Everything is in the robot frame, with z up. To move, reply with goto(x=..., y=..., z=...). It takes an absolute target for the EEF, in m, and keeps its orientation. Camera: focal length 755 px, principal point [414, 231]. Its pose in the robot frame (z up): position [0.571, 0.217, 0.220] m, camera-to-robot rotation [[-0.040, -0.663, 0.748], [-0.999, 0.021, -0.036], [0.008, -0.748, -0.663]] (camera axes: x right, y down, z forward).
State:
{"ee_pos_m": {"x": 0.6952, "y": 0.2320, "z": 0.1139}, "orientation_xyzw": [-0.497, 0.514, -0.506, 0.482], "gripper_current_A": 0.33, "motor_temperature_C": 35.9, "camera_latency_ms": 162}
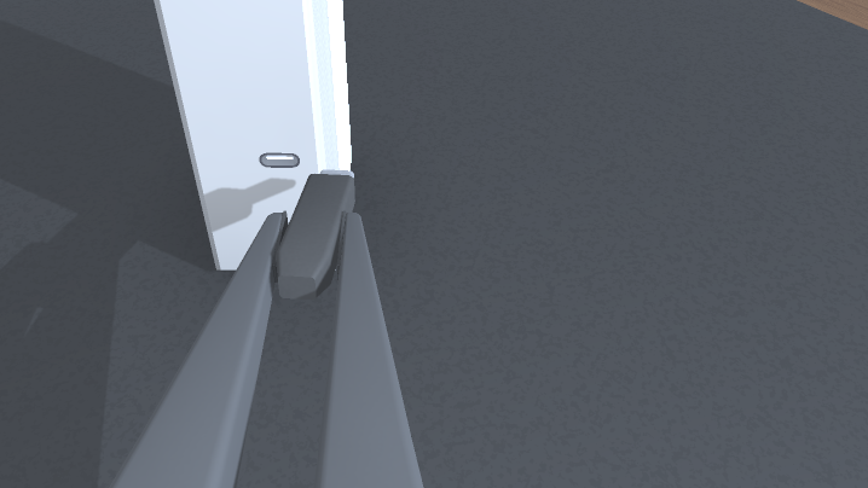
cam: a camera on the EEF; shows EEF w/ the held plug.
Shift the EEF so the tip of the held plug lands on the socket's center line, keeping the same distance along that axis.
goto(x=0.6957, y=0.2473, z=0.1116)
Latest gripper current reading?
0.33 A
